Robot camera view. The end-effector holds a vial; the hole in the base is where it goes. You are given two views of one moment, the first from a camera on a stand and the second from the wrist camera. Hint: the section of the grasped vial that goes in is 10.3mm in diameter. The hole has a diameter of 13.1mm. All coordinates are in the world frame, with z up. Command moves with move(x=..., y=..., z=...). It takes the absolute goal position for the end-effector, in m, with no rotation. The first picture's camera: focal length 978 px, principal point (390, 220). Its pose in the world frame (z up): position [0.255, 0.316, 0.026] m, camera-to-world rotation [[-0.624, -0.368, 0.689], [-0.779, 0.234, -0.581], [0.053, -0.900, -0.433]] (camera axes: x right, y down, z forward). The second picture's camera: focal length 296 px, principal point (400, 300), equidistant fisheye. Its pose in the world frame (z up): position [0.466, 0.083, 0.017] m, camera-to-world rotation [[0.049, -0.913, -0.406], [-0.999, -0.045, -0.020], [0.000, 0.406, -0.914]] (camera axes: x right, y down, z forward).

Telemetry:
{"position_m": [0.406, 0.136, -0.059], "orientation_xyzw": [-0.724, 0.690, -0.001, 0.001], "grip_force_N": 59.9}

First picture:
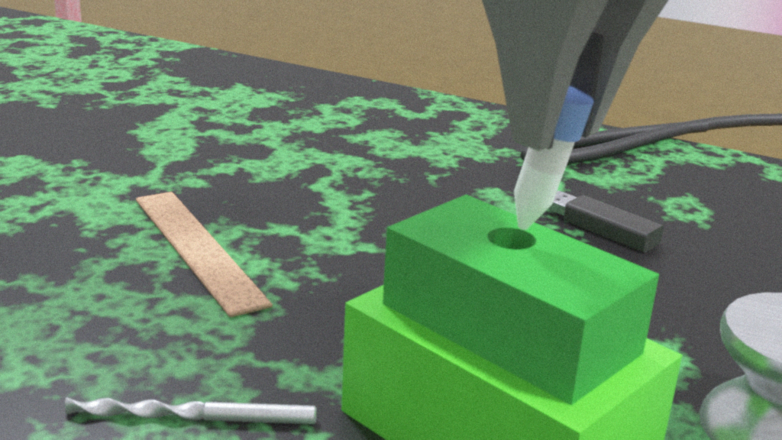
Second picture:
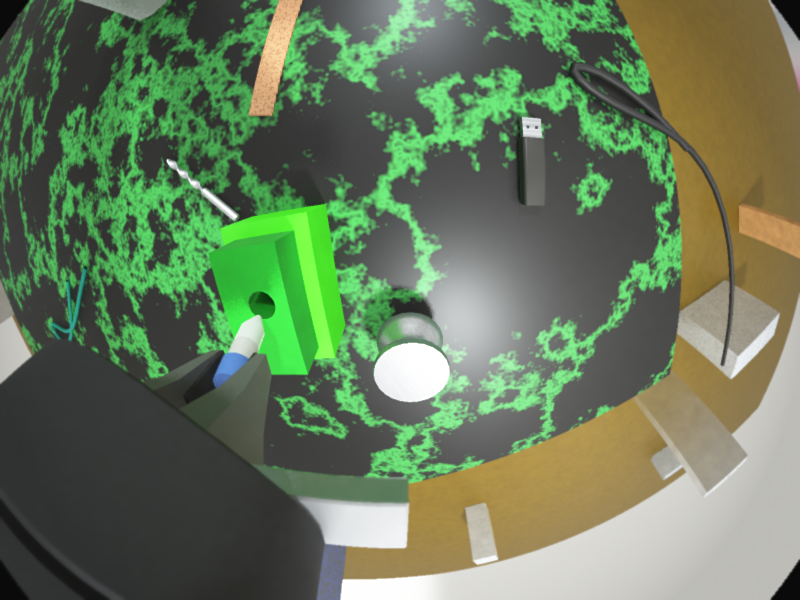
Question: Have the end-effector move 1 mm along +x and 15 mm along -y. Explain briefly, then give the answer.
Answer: Now at [0.406, 0.136, -0.059]
Move by [0.001, -0.015, 0.000]
x: 0.406 + 0.001 = 0.407
y: 0.136 - 0.015 = 0.121
z: -0.059 + 0.000 = -0.059
Answer: move(x=0.407, y=0.121, z=-0.059)
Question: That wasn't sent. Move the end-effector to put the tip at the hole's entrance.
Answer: move(x=0.409, y=0.136, z=-0.064)
